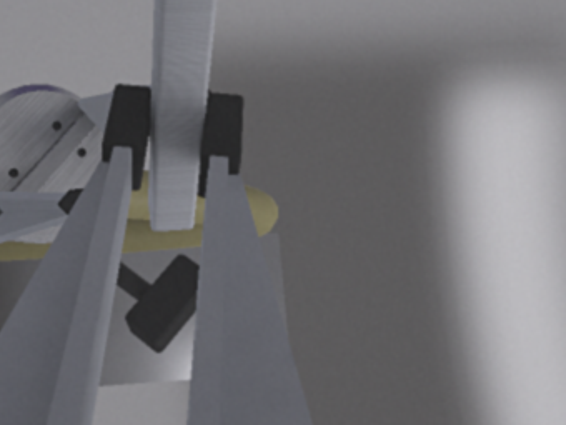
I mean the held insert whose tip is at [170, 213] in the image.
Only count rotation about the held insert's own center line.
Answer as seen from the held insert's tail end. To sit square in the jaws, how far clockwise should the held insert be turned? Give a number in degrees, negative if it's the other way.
12.0

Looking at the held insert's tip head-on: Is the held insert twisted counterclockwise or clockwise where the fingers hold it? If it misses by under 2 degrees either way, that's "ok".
clockwise

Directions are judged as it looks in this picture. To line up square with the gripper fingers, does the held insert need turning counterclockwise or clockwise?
clockwise

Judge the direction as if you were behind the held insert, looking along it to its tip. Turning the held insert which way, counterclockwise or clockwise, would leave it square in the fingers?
clockwise
